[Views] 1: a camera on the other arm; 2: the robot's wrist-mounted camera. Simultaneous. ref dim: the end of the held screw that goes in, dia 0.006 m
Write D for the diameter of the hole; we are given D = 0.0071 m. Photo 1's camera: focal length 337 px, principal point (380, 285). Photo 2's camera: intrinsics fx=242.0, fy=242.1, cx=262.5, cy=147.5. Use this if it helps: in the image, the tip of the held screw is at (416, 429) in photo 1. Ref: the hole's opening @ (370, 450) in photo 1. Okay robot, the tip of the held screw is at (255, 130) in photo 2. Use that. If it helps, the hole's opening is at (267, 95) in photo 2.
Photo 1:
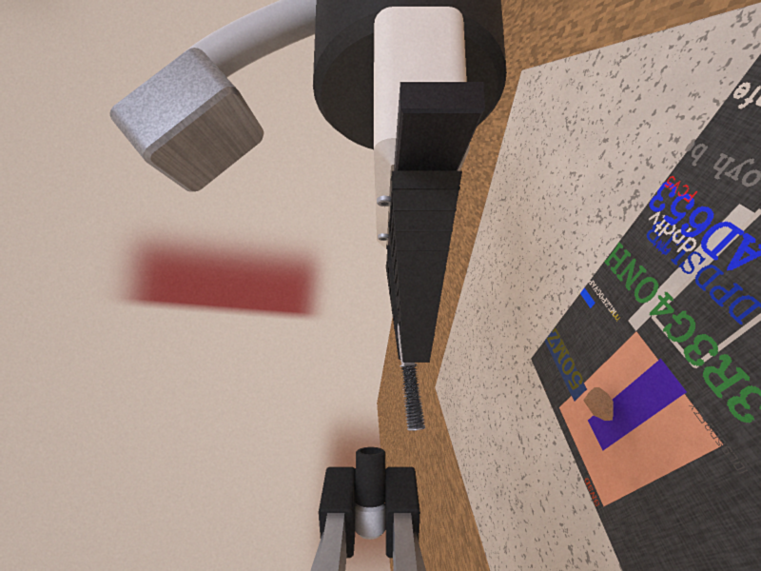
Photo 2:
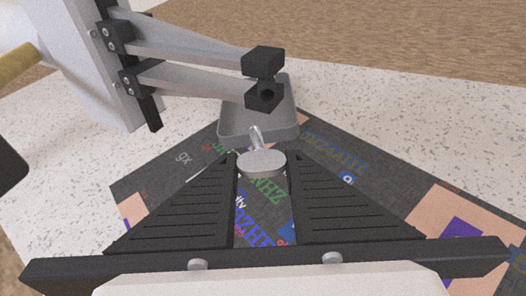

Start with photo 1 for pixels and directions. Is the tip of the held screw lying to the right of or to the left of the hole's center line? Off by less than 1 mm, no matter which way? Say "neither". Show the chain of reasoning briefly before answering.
Leading end at (416, 429), hole at (370, 450)
Gap along the axis ≈ 8.3 mm
Pushed straight in, it lands at (416, 457)
Its miss has a component of 46.1 px to the right
Scale that way ≈ 3.16 px/mm
Offset = 46.1 / 3.16 = 14.6 mm
So: Right

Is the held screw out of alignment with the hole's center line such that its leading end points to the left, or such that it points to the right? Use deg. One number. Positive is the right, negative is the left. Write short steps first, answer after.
Leading end at (416, 429)
10 mm back along its center line: (412, 395)
If it were straight, that would be at (415, 395)
The difference has a component of 3.3 px to the left
At about 3.16 px/mm, that's 3.3 / 3.16 = 1.0 mm
Its rear end leans asin(1.0 / 10) = 6° that way, so its leading end points to the right
So: +6

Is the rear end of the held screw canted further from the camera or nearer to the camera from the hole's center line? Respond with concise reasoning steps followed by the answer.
Leading end at (416, 429)
10 mm back along its center line: (412, 395)
If it were straight, that would be at (415, 395)
The difference has a component of 0.5 px further from the camera
At about 0.48 px/mm, that's 0.5 / 0.48 = 1.0 mm
Its rear end leans asin(1.0 / 10) = 6° that way, so its leading end points nearer to the camera
So: Further

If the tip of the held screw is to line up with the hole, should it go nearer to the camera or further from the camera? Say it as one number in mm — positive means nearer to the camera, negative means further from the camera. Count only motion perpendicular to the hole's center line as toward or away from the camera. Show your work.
Photo 1: leading end at (416, 429), hole at (370, 450)
Photo 2: leading end at (255, 130), hole at (267, 95)
Let g be the gap along the axis, d the offset away from photo 1's camera, and s the offset to the right in photo 1
s ≈ 14.6 mm
In photo 1 it looks 6.0 mm out along the axis: 0.96 g + 0.27 d - 0.02 s = 6.0
In photo 2 it looks -7.8 mm across the axis (right is positive): 1.0 d - 0.1 s = -7.8
Solving: g = 8.3 mm, d = -6.3 mm
So: -6.3
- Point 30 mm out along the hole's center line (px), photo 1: (371, 356)
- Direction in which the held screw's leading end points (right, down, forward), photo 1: [0.10, 0.96, -0.28]
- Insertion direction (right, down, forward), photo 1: [0.00, 0.98, -0.18]
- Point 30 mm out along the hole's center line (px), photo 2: (271, 133)
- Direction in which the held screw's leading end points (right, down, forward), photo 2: [-0.13, -0.57, 0.81]
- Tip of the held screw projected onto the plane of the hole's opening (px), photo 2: (254, 121)

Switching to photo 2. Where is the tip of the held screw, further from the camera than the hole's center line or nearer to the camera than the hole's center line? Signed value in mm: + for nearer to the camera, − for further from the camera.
-14.3

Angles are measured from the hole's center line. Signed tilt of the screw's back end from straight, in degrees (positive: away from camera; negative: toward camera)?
-6°

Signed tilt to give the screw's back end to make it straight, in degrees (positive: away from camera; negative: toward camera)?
+6°
